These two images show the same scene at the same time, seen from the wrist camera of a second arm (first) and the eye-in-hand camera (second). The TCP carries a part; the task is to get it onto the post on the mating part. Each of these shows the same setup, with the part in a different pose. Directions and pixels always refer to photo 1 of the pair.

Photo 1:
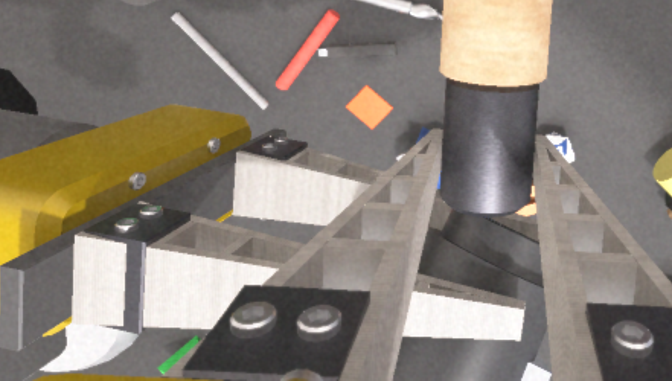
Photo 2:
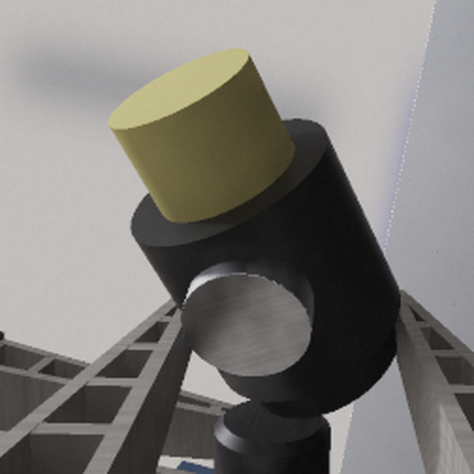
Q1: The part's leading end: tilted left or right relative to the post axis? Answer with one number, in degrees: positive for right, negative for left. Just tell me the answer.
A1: 21.2
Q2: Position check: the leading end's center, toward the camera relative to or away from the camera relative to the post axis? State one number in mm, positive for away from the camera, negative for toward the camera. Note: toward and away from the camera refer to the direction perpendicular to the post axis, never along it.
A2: 10.5
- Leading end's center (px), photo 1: (508, 227)

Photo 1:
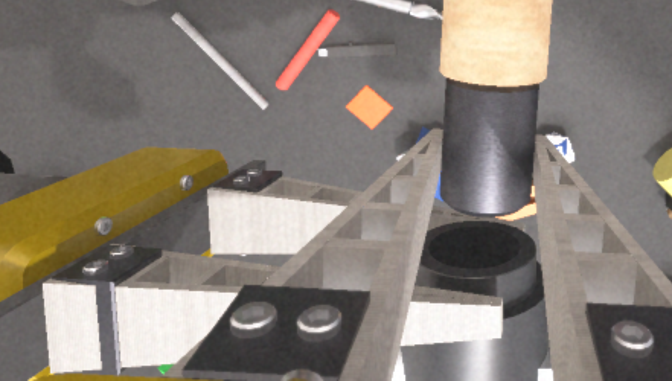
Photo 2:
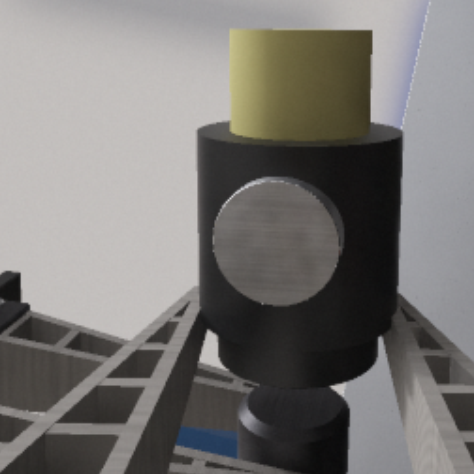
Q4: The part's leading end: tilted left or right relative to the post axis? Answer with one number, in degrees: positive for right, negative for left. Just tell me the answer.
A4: -2.9
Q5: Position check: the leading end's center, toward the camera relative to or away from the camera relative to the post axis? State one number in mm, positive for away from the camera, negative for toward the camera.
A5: 0.9
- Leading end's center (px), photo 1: (474, 246)

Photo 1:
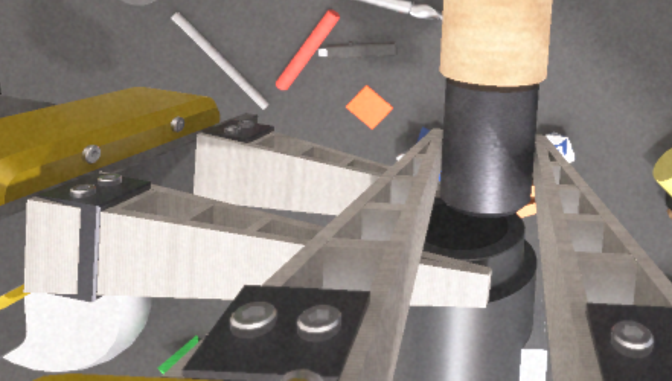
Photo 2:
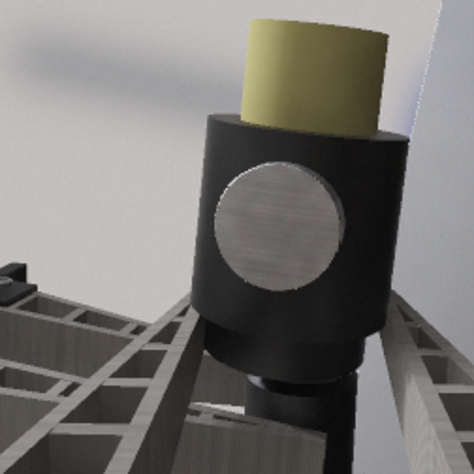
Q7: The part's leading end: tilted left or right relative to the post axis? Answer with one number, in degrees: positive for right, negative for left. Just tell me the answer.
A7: -0.8
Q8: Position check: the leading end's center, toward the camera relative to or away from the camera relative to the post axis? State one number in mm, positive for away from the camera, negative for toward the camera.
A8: -3.3
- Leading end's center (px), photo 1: (461, 224)

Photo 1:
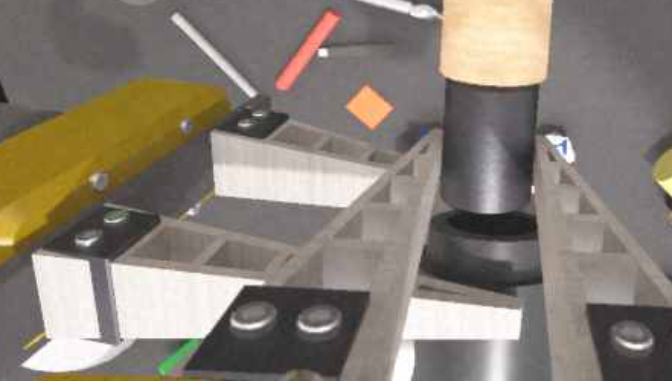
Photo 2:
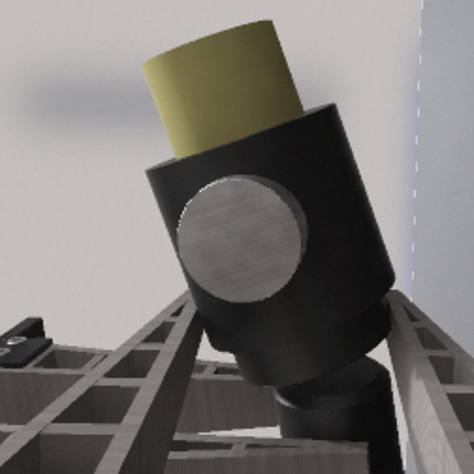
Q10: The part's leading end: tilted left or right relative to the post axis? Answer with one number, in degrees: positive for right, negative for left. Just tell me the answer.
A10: 0.0
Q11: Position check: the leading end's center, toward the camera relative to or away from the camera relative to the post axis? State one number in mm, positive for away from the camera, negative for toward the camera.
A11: -2.6
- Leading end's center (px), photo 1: (493, 222)
